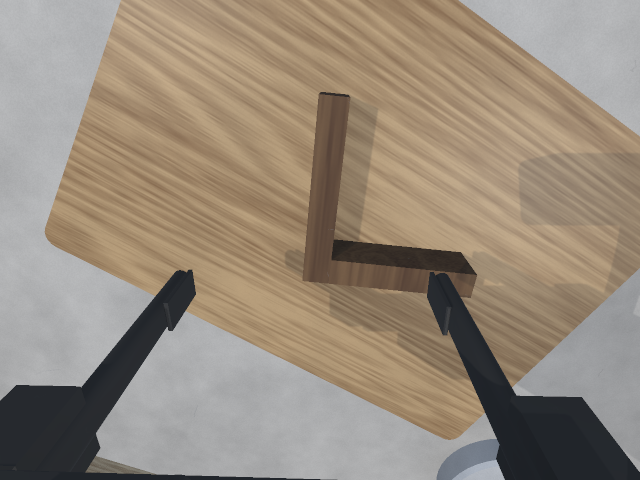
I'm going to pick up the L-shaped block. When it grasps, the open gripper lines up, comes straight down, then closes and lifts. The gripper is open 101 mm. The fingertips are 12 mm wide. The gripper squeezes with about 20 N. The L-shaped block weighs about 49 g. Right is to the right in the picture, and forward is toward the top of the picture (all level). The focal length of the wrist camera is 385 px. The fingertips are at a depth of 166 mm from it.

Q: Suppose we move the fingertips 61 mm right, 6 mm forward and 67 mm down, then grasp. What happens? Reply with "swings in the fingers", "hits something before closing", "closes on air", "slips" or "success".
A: hits something before closing
